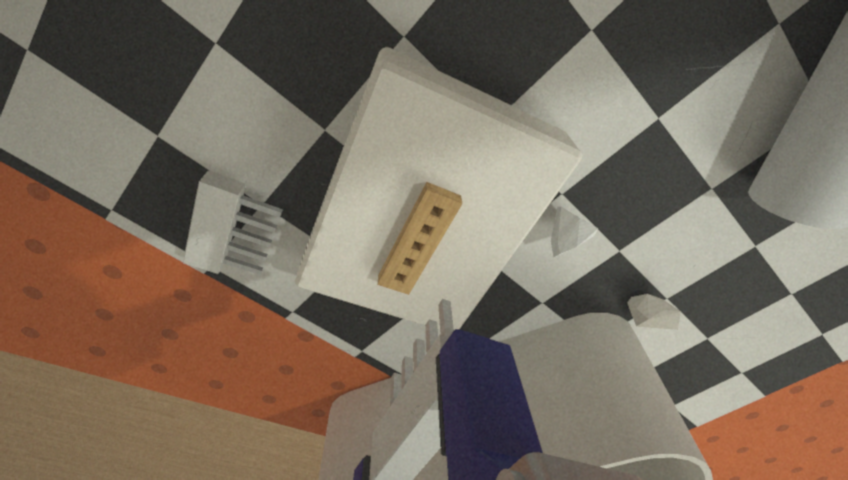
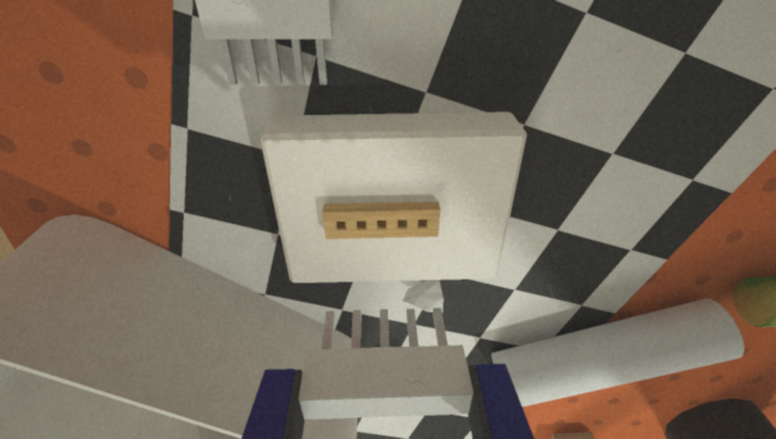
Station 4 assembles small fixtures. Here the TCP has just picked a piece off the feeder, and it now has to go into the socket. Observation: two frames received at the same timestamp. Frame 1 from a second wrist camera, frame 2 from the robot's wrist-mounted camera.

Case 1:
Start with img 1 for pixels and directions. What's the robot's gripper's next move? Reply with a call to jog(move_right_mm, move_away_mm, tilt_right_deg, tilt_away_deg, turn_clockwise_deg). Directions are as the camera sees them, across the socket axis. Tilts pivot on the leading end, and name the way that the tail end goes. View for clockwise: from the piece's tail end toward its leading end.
jog(0.0, 0.2, 0, 0, 0)
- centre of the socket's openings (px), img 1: (417, 246)
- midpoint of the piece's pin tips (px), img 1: (418, 342)
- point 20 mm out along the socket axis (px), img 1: (417, 284)
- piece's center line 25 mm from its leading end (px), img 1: (420, 426)
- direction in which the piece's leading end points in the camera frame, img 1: [-0.03, -0.58, 0.82]
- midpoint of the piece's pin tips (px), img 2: (383, 312)
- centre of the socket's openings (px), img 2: (381, 224)
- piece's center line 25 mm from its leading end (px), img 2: (386, 389)
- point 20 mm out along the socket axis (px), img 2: (382, 258)
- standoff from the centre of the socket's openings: 44 mm
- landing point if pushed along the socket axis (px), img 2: (382, 224)
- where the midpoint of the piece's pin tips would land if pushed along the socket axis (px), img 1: (417, 246)
